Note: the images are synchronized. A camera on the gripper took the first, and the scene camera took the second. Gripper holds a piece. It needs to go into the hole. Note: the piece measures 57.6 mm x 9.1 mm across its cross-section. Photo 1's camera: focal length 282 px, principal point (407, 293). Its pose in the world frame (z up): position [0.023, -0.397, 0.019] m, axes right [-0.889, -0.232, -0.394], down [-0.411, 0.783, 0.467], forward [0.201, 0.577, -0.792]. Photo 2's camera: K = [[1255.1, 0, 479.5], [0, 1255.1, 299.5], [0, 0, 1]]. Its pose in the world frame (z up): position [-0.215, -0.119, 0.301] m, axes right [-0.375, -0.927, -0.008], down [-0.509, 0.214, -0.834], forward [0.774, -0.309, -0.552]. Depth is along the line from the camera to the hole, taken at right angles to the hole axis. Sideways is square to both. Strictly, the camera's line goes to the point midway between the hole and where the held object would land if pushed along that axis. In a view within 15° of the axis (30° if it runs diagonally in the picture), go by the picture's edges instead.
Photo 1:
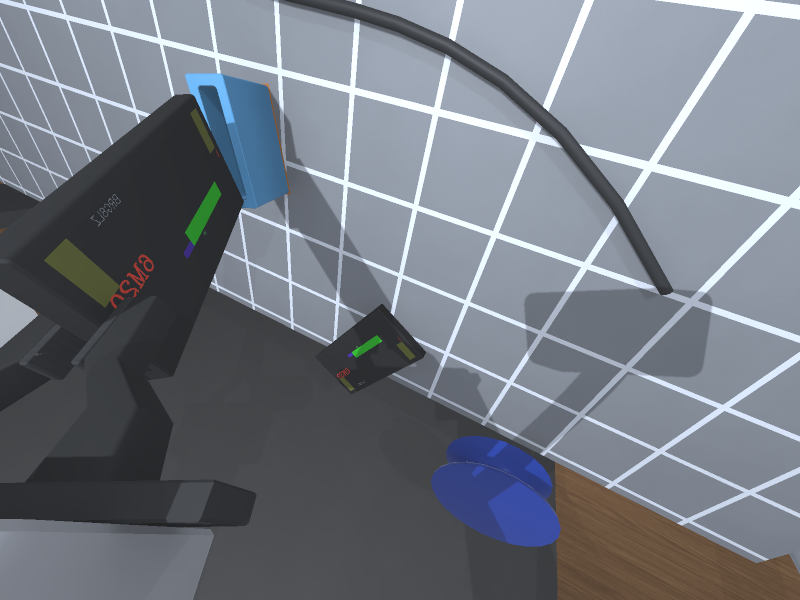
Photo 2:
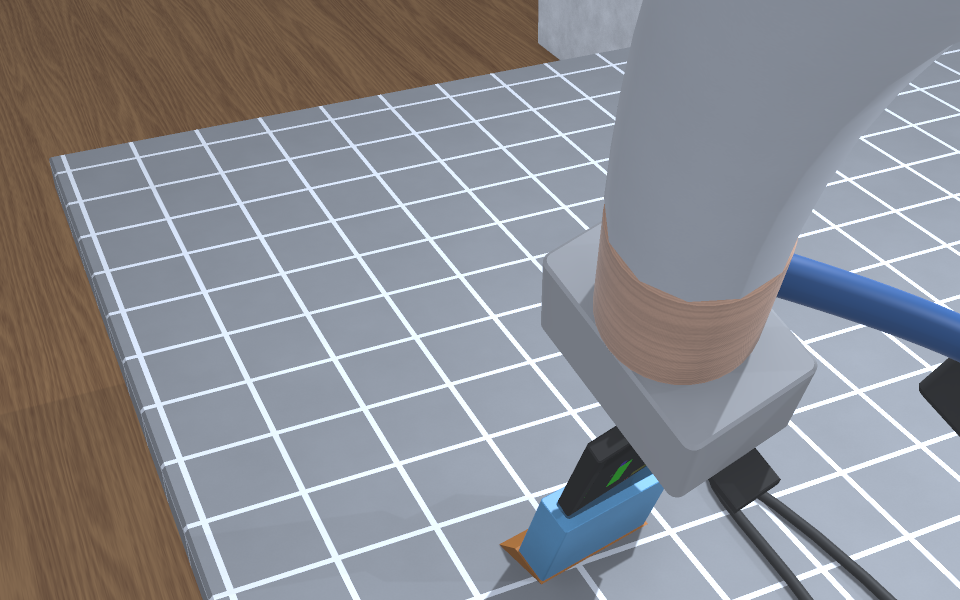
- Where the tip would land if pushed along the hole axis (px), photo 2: (605, 490)
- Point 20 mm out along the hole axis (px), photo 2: (620, 463)
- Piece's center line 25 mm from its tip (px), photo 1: (199, 178)
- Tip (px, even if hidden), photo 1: (214, 155)
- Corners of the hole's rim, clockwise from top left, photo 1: (197, 85), (215, 85), (247, 200), (231, 199)

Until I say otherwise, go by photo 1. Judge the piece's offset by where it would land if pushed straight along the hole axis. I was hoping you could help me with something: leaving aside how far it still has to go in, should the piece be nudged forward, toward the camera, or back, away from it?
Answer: back

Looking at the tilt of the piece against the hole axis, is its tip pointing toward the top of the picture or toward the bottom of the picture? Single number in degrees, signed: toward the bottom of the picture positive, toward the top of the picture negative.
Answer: -20
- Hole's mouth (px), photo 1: (224, 148)

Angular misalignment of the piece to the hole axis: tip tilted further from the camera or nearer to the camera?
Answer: Further

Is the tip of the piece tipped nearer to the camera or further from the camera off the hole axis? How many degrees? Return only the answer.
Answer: Further, 10°
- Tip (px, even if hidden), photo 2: (612, 476)
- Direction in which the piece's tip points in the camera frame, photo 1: [-0.15, -0.75, 0.64]
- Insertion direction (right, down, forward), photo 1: [0.06, -0.51, 0.86]
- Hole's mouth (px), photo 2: (608, 486)
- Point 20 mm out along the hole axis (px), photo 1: (200, 150)
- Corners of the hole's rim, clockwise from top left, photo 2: (555, 503), (646, 454), (659, 469), (567, 519)

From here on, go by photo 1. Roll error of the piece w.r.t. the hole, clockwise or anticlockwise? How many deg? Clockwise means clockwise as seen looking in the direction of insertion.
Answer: 0°
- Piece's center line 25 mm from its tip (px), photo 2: (619, 465)

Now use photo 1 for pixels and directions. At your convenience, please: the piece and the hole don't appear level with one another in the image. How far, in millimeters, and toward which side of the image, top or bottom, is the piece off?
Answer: Toward the bottom, 3 mm
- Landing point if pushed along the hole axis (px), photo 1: (228, 154)
